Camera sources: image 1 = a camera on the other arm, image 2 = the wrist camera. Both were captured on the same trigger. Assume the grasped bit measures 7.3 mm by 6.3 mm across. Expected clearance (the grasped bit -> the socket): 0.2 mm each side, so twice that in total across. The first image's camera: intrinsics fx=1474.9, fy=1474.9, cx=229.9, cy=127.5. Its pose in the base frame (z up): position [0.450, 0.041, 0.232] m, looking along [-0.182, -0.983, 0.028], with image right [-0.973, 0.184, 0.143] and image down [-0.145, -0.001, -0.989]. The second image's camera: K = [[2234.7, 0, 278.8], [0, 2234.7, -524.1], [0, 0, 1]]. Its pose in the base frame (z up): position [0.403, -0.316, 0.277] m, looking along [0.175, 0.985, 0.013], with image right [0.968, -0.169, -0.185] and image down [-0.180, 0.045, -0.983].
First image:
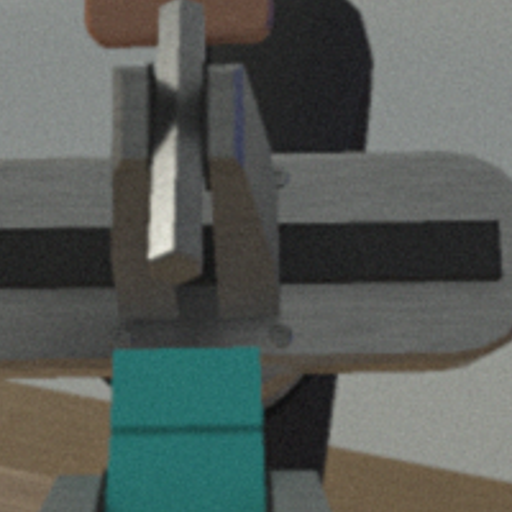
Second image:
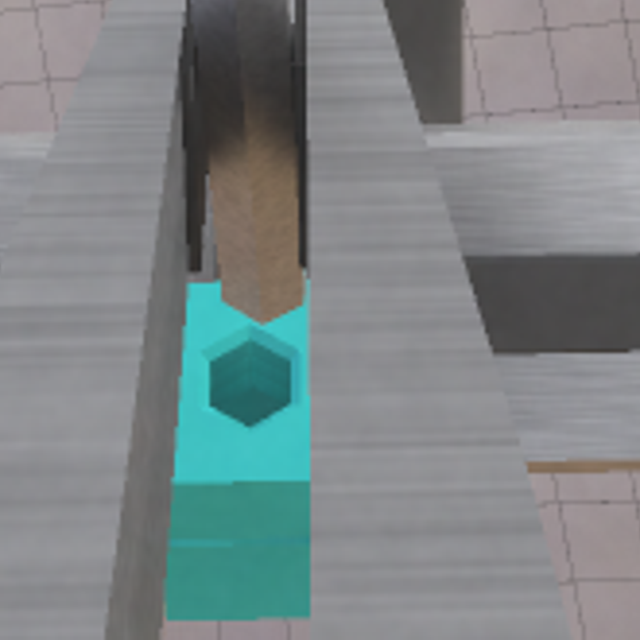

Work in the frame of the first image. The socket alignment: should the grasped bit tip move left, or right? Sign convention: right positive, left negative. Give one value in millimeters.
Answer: 2
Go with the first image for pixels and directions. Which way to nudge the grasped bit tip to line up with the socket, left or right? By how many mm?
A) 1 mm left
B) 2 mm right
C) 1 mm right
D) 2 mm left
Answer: B
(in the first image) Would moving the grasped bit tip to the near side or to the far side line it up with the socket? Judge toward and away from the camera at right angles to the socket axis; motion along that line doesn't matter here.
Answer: Near side
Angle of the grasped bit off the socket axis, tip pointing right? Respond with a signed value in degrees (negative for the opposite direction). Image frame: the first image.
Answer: -1
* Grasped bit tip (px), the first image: [175, 269]
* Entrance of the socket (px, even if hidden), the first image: [189, 390]
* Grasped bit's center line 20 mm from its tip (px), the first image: [178, 151]
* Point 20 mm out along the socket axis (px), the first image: [190, 252]
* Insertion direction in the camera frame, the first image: [0.01, 0.75, -0.67]
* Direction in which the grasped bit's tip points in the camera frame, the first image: [0.00, 0.74, -0.68]
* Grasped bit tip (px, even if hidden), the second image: [265, 283]
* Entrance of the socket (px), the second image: [249, 377]
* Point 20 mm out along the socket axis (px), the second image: [239, 246]
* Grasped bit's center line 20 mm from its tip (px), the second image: [253, 135]
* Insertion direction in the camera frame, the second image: [0.03, 0.77, 0.64]
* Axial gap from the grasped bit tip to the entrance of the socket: 20 mm
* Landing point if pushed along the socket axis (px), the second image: [272, 411]
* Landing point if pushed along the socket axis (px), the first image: [173, 404]
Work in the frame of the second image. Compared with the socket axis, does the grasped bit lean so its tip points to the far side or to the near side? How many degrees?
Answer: 1 deg to the far side
